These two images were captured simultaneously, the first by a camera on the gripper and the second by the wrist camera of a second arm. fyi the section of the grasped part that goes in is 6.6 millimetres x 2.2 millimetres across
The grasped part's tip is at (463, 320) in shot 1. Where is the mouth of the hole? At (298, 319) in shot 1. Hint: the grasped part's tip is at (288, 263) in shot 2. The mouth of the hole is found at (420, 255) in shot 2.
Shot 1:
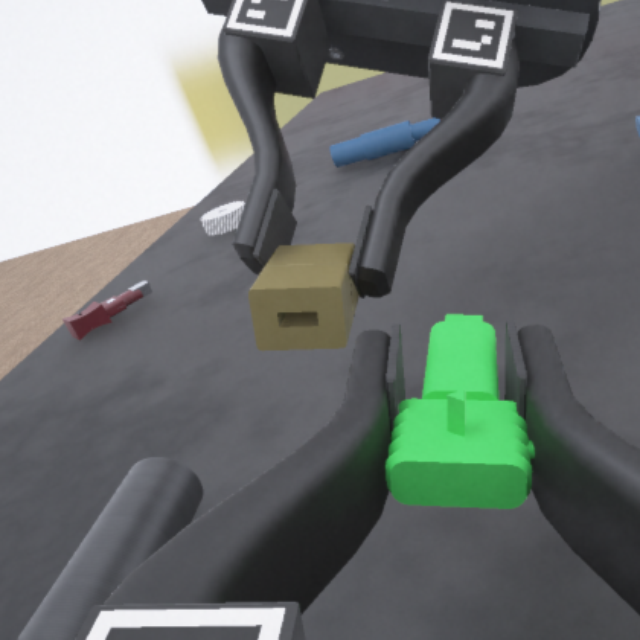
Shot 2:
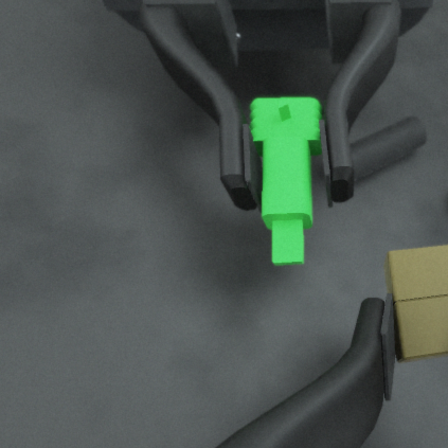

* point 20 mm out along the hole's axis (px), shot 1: (273, 376)
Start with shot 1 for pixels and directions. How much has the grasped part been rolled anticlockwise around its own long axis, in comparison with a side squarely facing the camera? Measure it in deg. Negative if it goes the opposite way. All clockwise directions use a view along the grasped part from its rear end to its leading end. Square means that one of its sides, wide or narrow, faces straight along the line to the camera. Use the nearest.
2
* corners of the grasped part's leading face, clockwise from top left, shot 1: (445, 314), (482, 315), (482, 325), (445, 325)
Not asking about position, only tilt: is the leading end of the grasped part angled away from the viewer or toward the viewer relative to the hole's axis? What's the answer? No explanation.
toward
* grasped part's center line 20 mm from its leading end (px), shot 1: (461, 380)
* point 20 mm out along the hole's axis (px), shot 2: (408, 180)
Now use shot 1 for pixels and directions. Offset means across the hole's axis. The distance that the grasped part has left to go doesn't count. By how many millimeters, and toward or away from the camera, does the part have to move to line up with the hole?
6.4 mm away from the camera.
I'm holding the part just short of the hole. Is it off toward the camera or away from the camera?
It's off toward the camera.
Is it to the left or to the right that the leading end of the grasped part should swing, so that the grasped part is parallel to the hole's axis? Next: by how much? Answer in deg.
3° left
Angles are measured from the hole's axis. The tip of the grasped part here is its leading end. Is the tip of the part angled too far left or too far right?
Too far right
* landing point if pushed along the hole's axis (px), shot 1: (463, 315)
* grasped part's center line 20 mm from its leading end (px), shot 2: (287, 185)
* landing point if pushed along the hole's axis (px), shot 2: (289, 270)
